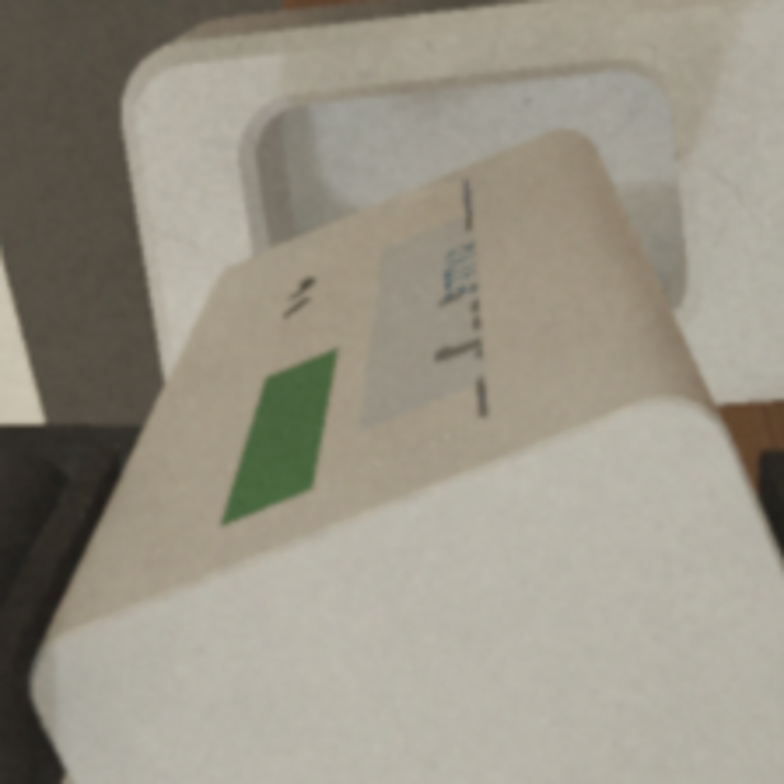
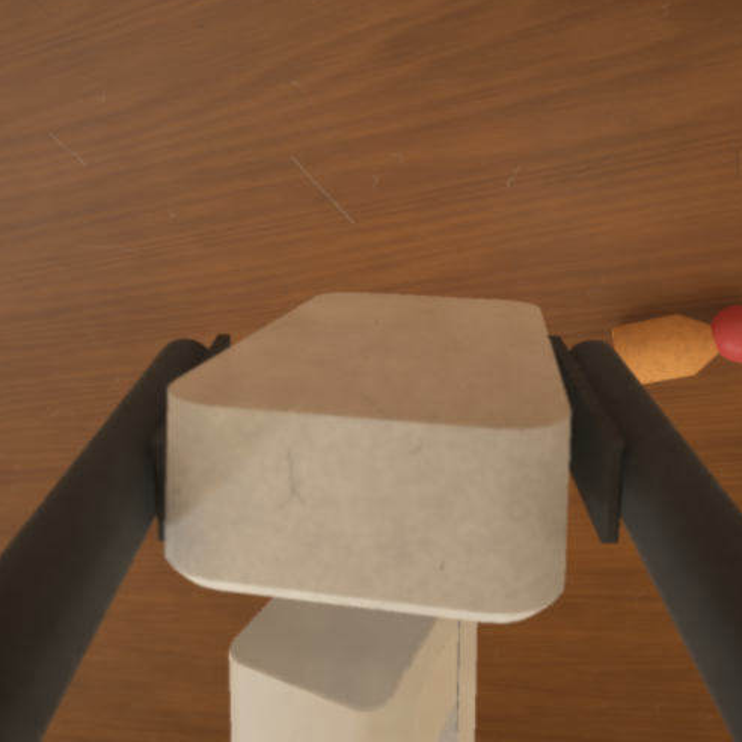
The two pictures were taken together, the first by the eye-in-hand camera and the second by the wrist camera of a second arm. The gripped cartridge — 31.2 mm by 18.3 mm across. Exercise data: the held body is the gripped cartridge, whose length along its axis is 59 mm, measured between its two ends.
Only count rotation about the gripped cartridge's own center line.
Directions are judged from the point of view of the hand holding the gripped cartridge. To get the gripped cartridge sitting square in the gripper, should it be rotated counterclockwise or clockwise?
Clockwise
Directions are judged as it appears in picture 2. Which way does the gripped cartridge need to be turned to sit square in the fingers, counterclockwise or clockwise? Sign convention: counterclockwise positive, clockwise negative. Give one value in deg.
24
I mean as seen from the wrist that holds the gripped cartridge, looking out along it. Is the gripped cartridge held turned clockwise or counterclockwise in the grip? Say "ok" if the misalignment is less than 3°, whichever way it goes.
Counterclockwise
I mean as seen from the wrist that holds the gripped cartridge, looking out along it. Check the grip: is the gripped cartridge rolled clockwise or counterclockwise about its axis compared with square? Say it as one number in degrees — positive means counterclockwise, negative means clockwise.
24
